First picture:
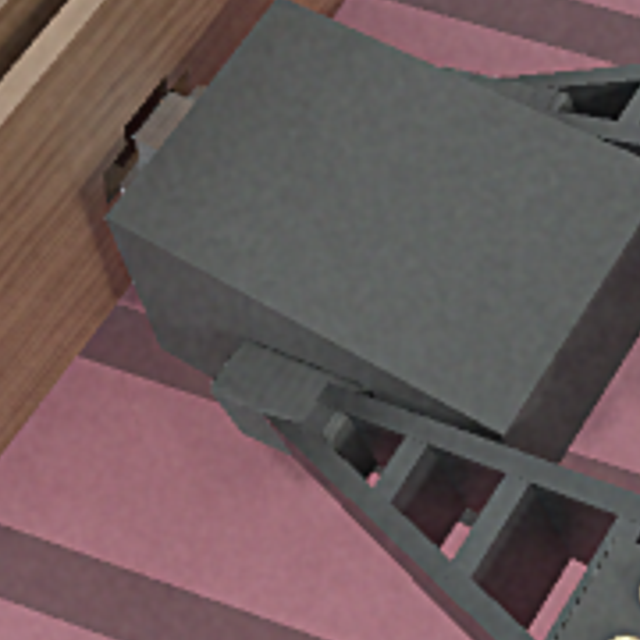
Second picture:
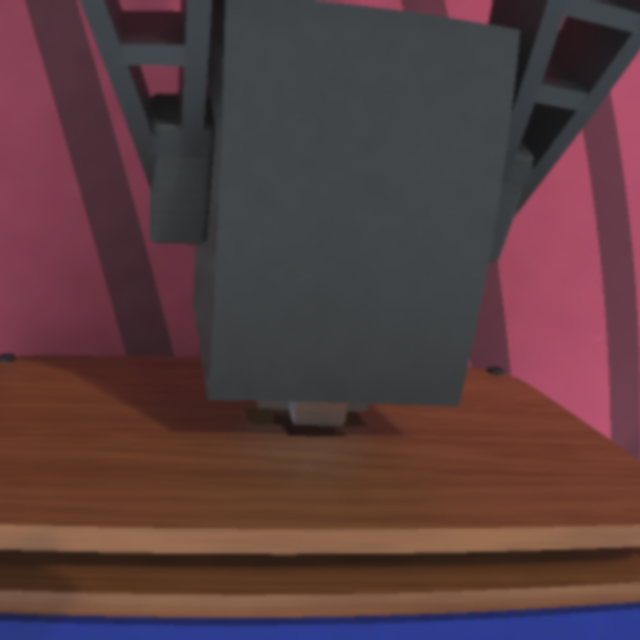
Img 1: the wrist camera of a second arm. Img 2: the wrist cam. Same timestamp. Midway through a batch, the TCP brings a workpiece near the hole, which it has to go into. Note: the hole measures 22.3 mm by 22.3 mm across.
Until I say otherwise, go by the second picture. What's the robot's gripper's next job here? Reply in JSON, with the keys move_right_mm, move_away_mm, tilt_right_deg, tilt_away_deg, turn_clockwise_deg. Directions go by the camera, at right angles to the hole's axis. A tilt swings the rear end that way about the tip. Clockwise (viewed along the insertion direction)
{"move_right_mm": -0.4, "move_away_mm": -1.1, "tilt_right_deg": -3, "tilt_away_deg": 10, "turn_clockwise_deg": 0}
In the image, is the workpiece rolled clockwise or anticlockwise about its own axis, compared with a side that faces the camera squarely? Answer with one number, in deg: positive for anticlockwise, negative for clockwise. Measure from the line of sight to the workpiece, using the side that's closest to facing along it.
14
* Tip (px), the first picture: (163, 151)
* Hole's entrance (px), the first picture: (148, 135)
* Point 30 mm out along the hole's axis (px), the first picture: (308, 233)
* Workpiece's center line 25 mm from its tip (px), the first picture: (295, 219)
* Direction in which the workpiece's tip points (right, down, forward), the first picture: [-0.79, -0.43, 0.43]
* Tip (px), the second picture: (307, 398)
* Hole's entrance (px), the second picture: (304, 416)
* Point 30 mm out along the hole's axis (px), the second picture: (315, 262)
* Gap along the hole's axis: 3 mm
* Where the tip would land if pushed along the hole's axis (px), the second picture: (306, 414)
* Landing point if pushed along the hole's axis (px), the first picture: (146, 141)
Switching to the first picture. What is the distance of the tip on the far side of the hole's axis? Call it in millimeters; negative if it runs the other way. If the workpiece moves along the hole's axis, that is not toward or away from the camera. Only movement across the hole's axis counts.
1
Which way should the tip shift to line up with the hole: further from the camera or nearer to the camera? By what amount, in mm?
1 mm nearer
